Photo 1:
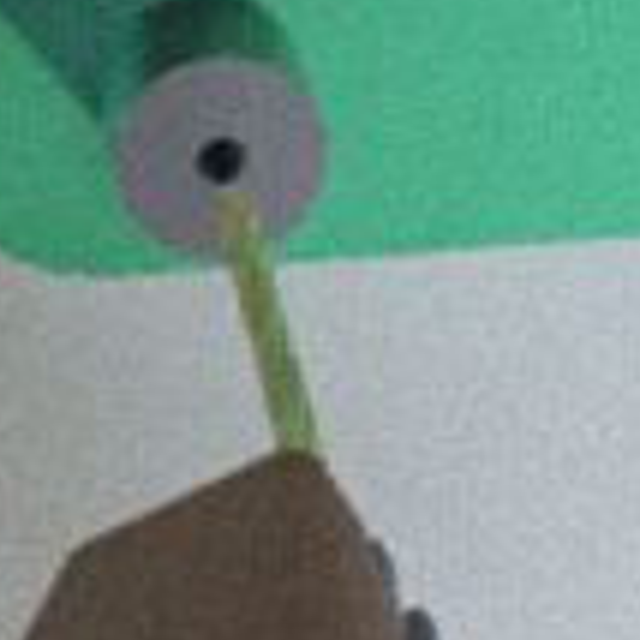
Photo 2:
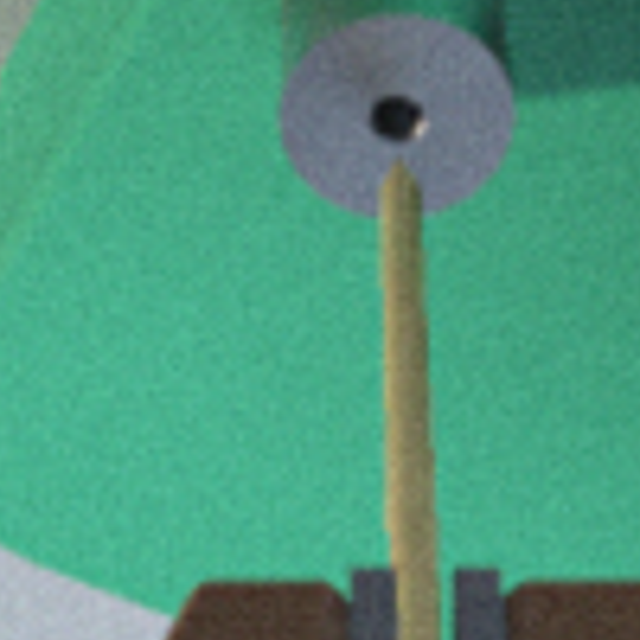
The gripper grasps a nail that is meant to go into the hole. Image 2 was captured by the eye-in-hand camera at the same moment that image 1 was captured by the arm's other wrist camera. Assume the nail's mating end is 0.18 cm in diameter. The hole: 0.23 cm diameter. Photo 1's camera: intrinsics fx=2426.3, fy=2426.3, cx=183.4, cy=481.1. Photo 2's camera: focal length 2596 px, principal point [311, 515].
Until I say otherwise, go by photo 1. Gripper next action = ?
It's lined up and straight, so slide it straight in.

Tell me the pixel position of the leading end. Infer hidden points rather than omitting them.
[228, 188]

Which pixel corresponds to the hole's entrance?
[221, 161]

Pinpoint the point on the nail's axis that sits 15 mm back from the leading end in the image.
[267, 329]

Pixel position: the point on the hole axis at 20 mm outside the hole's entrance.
[271, 345]

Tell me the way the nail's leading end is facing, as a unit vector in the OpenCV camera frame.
[-0.10, -0.51, 0.86]

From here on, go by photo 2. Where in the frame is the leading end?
[399, 159]

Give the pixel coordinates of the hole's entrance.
[396, 120]

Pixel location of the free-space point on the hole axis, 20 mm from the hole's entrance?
[409, 382]

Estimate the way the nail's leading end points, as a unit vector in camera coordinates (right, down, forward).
[0.01, -0.64, 0.77]

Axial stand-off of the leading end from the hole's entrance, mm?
3 mm

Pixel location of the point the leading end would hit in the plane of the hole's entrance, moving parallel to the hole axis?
[397, 119]

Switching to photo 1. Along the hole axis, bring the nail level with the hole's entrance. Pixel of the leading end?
[220, 161]
